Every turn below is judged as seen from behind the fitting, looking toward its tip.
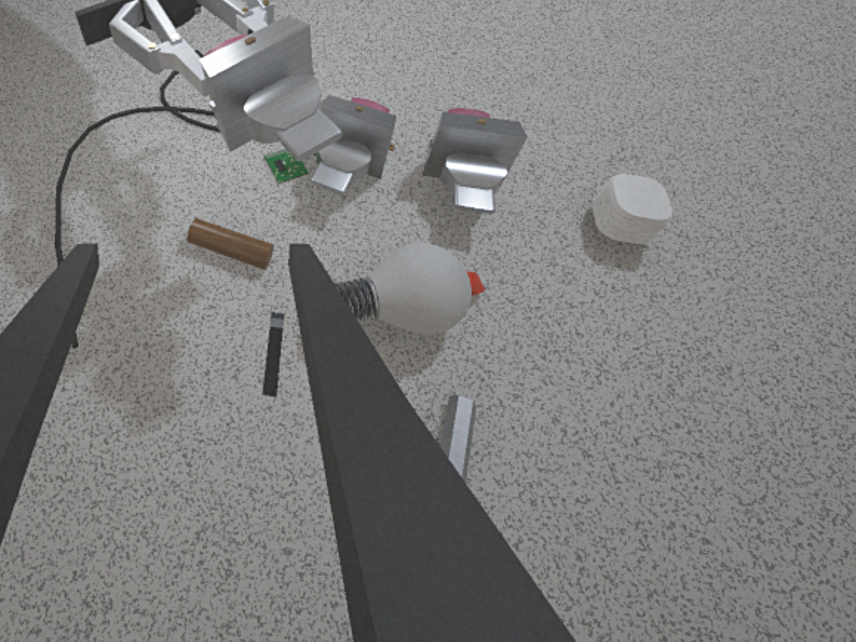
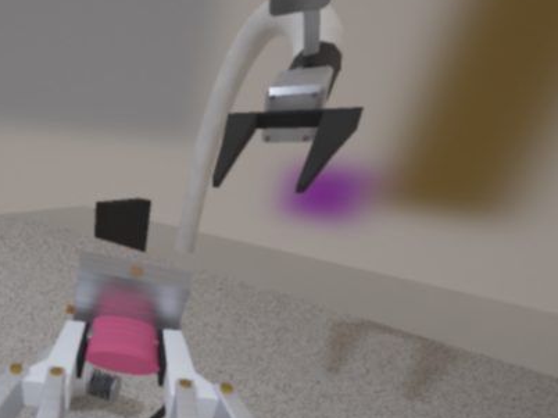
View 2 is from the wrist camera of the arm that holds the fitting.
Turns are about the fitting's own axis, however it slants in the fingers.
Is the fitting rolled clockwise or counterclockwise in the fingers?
clockwise

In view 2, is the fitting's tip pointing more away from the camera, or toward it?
away

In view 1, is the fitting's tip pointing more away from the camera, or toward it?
toward
